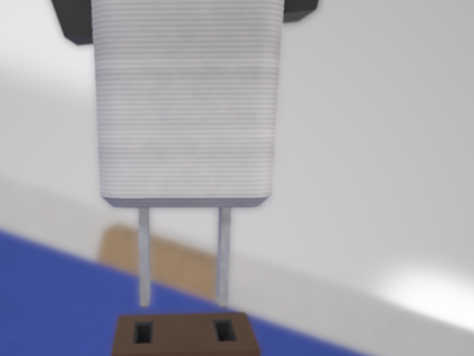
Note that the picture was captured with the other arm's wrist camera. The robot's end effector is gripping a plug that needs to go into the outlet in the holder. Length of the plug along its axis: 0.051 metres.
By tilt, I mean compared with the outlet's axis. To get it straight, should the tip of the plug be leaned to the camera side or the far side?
Lean it 3.5° to the far side.

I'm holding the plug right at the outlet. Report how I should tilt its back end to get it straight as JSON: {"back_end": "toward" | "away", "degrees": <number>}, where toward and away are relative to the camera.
{"back_end": "toward", "degrees": 3.5}

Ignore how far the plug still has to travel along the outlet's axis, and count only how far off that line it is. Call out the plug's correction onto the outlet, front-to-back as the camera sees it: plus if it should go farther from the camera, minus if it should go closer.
-6 mm
